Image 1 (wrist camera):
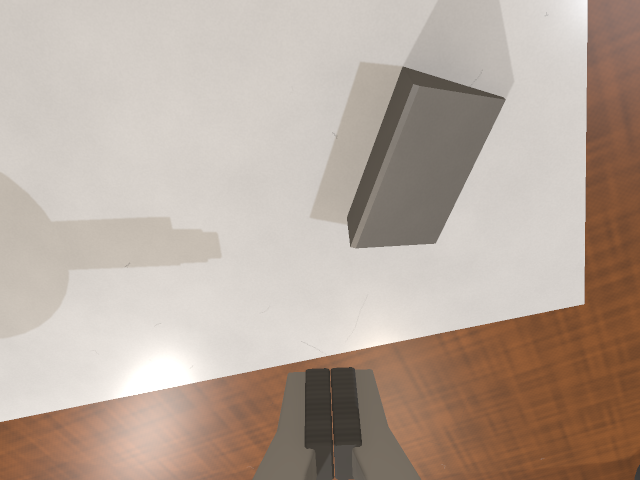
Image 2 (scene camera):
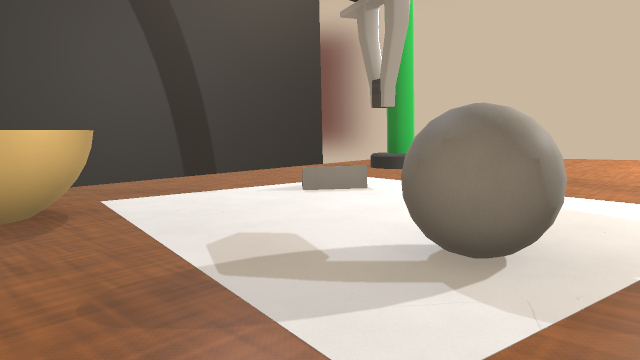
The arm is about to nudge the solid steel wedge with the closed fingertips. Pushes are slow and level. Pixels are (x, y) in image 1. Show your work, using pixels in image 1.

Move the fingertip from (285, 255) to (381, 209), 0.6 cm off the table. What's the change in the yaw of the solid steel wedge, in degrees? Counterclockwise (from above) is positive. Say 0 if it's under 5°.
Center of mass: (411, 166)
Looking along the push, its line passes 1.1 cm right of the center of mass.
Pushing on the right turns it counterclockwise.
Answer: 18
